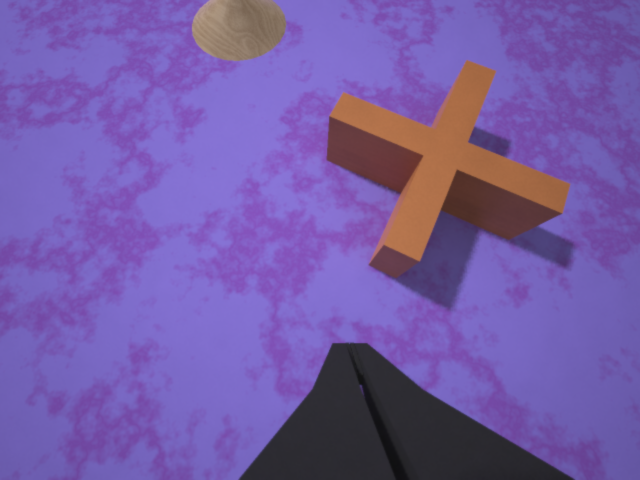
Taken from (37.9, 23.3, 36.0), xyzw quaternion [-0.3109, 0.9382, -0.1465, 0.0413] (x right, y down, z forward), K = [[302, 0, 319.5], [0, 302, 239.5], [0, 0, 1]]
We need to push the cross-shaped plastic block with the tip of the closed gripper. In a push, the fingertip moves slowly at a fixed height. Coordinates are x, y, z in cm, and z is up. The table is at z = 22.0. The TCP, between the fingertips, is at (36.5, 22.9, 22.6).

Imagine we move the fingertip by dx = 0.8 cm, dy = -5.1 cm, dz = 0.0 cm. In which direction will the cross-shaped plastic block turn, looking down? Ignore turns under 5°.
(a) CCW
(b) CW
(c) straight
c

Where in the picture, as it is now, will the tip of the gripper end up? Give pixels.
(397, 242)

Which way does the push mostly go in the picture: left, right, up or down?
up
